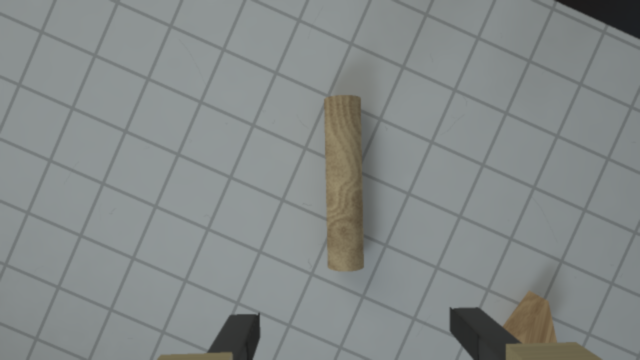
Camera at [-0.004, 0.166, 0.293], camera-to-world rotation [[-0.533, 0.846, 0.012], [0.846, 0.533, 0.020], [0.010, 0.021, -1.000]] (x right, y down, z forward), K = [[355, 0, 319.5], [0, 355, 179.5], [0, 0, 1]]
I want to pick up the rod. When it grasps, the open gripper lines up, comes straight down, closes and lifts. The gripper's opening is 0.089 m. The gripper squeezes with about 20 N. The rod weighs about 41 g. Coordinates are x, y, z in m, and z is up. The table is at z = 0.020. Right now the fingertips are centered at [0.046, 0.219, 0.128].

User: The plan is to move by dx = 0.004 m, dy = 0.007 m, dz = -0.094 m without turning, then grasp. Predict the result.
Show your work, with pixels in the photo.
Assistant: Open fingertips: [285, 279] and [406, 276]
Their height above the table: 0.014 m
Way in: clear.
Between the pads: nothing. They close 0.002 m to the side of it.
Answer: The fingers miss it, and close on air.

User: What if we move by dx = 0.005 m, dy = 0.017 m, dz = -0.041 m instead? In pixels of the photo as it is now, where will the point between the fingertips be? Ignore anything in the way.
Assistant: [366, 315]

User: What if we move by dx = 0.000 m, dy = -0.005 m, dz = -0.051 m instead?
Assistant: [339, 282]

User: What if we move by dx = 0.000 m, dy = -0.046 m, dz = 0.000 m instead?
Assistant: [271, 270]

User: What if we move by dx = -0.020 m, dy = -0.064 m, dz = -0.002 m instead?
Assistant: [261, 213]

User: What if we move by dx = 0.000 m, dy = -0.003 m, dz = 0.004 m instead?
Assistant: [350, 322]

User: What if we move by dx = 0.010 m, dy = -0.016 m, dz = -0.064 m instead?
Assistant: [315, 280]
